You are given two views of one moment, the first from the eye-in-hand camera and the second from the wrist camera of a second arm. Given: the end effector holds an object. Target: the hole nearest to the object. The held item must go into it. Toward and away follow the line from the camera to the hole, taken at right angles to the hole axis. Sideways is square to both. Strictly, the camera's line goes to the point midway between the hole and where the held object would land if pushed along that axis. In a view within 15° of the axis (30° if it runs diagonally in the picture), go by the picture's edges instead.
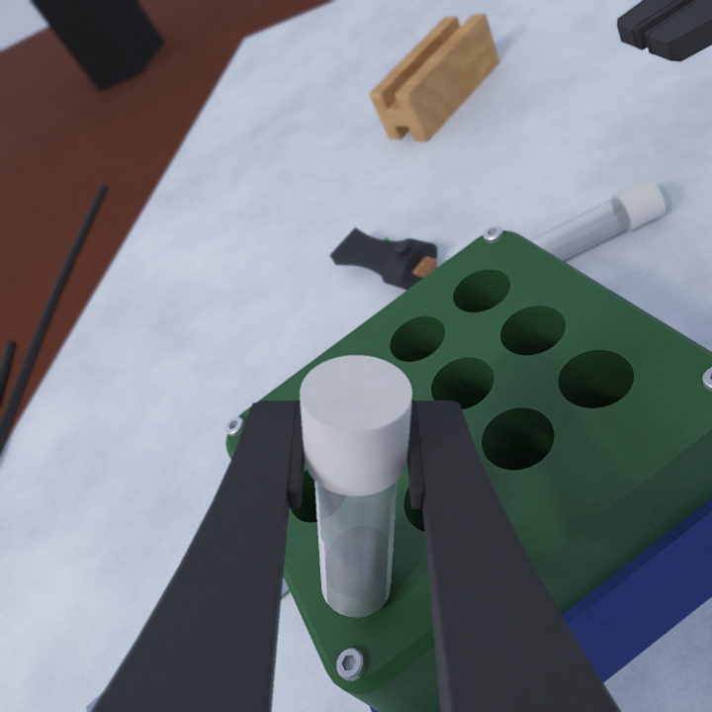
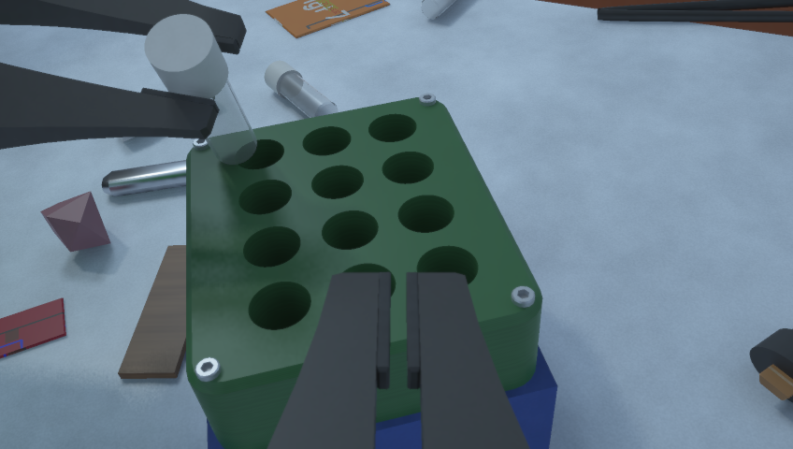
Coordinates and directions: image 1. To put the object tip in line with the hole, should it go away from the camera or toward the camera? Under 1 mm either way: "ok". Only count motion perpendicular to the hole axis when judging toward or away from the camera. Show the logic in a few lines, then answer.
Image 1: tip at [356, 587], hole at [357, 560]
Image 2: tip at [235, 146], hole at [259, 153]
Let g be the gap along the axis, d the offset away from image 1's camera, and s the offset downward in image 1
s ≈ 4.1 mm
In image 1 it looks -3.2 mm out along the axis: 0.56 g + 0.83 d - 0.02 s = -3.2
In image 2 it looks 3.9 mm out along the axis: 0.82 g + 0.11 d + 0.57 s = 3.9
Solving: g = 2.6 mm, d = -5.5 mm
=> Away
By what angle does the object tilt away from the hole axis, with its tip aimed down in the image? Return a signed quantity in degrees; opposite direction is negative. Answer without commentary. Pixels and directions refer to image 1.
24
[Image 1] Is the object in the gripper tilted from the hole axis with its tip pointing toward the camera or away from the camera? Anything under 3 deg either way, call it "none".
Away
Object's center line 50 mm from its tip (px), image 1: [356, 396]
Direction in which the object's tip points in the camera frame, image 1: [0.00, 0.77, 0.63]
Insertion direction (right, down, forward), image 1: [0.42, 0.61, 0.67]
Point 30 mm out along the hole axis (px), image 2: [235, 65]
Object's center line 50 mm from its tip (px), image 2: [180, 45]
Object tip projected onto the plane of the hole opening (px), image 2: [237, 153]
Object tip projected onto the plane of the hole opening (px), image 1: [361, 592]
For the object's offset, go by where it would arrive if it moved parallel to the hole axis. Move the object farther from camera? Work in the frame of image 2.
No
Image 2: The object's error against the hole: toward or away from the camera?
Away
